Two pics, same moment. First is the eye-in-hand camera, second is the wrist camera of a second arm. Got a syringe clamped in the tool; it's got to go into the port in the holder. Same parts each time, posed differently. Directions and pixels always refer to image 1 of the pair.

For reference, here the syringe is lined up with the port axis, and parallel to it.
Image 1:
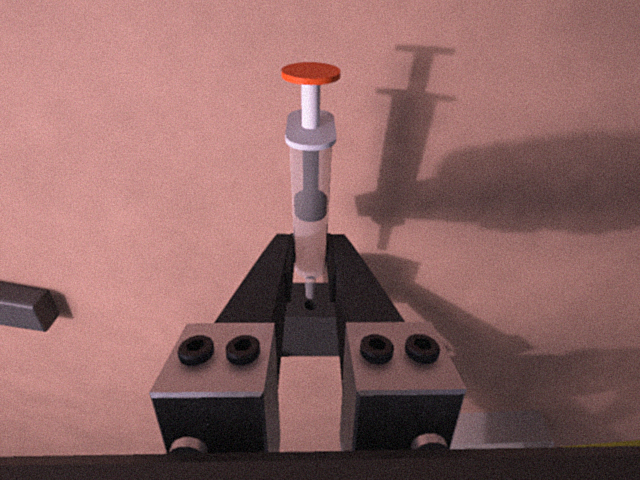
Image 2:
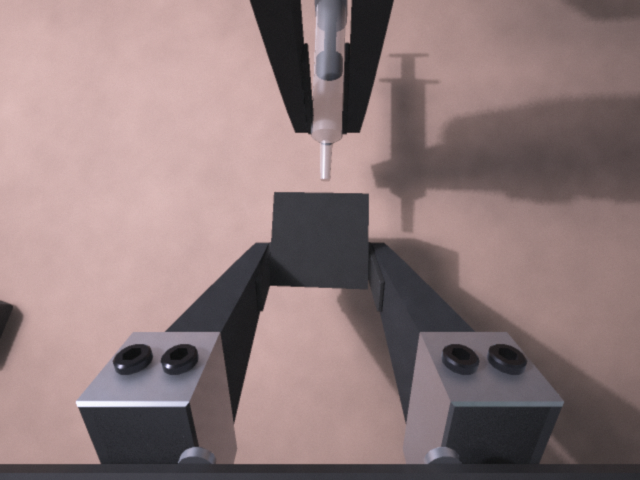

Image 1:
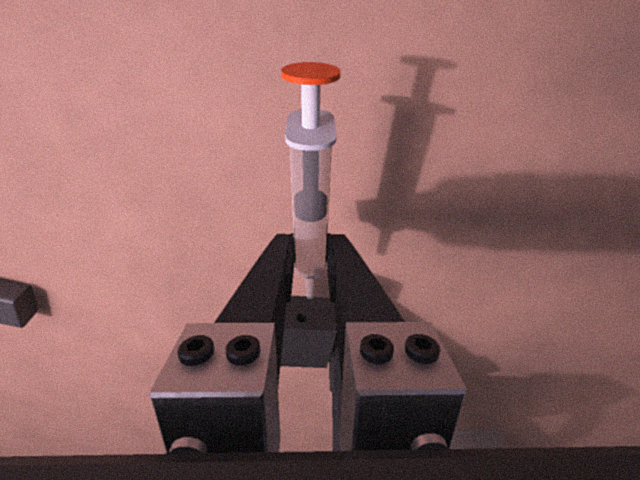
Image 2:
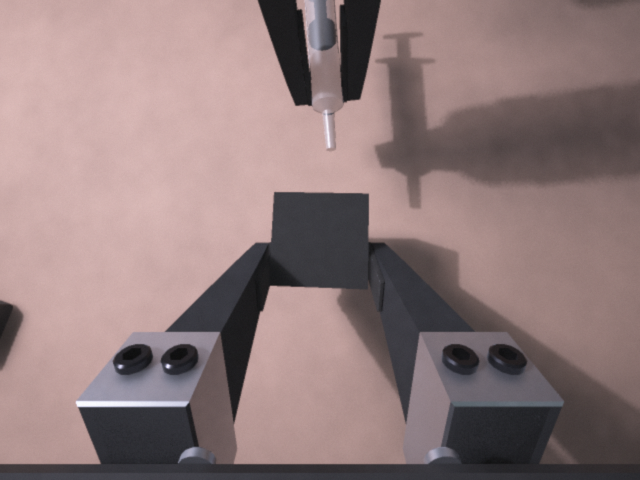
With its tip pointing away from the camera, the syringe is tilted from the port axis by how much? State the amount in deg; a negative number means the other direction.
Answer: +3

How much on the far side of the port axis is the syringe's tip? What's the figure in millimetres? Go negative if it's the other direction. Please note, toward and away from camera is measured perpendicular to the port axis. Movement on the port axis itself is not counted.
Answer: -1.5

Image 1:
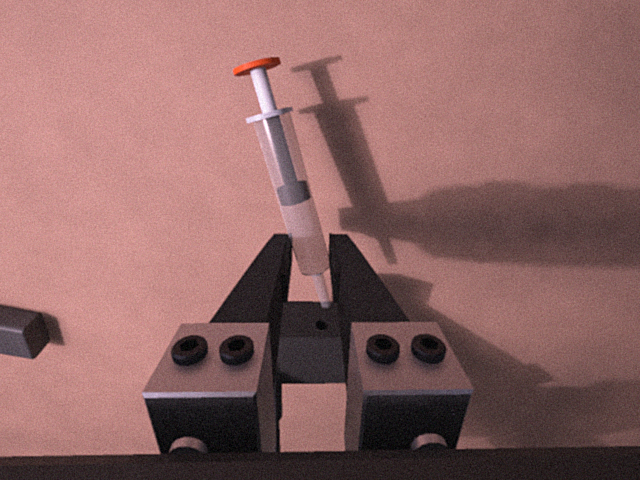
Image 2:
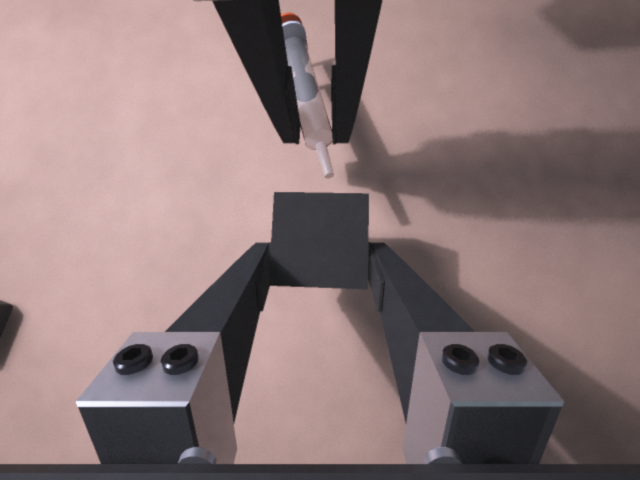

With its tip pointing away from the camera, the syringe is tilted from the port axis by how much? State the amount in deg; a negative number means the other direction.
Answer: -13

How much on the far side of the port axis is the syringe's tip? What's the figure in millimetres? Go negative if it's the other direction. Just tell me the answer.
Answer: +2.5
